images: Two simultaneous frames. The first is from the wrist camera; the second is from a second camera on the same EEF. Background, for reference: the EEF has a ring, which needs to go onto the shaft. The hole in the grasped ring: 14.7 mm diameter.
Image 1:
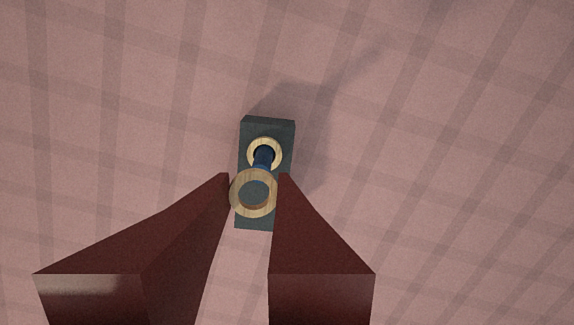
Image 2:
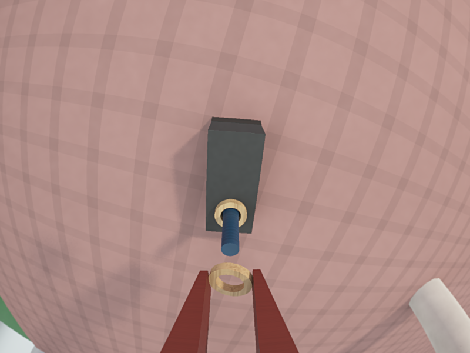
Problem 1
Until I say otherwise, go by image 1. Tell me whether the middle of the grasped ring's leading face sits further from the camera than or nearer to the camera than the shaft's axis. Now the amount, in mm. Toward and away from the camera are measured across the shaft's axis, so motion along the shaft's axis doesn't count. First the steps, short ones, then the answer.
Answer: Image 1: leading end at x=253, y=190, shaft at x=259, y=174
Image 2: leading end at x=231, y=276, shaft at x=230, y=249
Let g be the gap along the axis, d the offset away from image 1's camera, and s the offset to the right in image 1
s ≈ -0.9 mm
In image 1 it looks 8.2 mm out along the axis: 0.37 g + 0.93 d + 0.01 s = 8.2
In image 2 it looks 14.3 mm out along the axis: 0.7 g - 0.7 d - 0.14 s = 14.3
Solving: g = 20.8 mm, d = 0.6 mm
=> 0.6 mm further
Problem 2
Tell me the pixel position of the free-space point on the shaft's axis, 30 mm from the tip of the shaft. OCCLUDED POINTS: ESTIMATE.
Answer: x=253, y=199
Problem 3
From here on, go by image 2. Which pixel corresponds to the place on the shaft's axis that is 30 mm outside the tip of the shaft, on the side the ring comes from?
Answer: x=229, y=291
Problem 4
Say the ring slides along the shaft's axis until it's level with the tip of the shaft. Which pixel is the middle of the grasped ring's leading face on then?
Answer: x=231, y=249
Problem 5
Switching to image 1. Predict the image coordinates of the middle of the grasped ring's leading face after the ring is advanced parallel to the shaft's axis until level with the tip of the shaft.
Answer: x=257, y=174
